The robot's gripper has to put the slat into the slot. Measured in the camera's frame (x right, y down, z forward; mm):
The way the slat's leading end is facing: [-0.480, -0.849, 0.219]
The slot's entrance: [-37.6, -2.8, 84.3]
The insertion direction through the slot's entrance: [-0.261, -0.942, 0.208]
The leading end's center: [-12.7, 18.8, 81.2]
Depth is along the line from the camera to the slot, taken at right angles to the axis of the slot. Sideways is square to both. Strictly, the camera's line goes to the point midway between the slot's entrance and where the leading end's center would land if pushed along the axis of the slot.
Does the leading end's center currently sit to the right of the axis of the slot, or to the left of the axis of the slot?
right

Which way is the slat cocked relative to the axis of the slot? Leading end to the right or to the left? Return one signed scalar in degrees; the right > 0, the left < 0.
-12.6

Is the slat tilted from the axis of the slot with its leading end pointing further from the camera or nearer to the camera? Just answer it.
further
